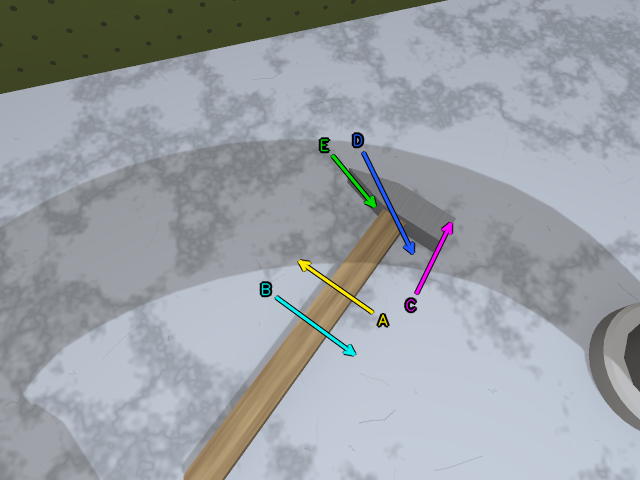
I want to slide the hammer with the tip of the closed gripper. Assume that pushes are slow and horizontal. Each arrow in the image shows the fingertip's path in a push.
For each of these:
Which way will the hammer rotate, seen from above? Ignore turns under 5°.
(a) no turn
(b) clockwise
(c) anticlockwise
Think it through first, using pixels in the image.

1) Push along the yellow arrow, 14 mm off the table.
Center of mass: (391, 227)
Path: (371, 312) to (300, 261)
Looking along the push, its line passes 64 mm left of the center of mass.
Pushing on the left turns it clockwise.
Answer: b
